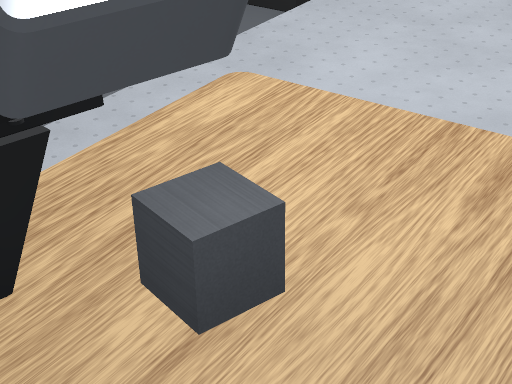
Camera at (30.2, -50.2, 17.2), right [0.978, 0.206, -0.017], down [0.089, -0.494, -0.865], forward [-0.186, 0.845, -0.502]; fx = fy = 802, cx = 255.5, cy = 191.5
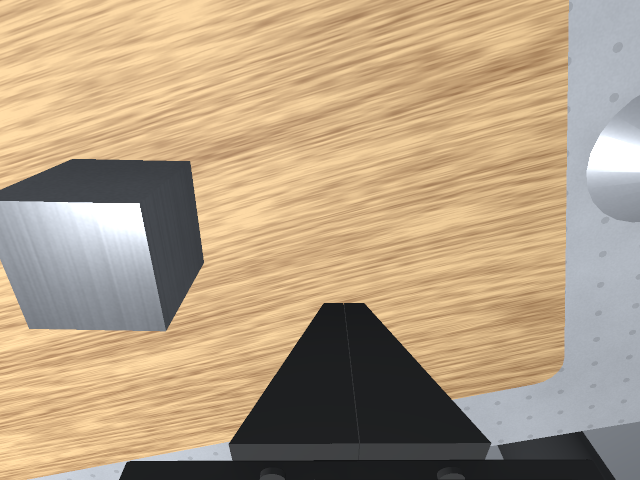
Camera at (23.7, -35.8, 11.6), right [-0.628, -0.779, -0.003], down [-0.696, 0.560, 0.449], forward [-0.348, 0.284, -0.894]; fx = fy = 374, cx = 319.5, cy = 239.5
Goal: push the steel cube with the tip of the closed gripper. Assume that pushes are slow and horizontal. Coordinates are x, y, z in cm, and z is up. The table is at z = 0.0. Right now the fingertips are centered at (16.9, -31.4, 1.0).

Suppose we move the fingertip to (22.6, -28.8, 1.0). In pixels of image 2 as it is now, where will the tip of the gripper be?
(170, 237)

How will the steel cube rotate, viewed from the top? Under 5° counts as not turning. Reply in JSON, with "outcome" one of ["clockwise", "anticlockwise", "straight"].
{"outcome": "straight"}
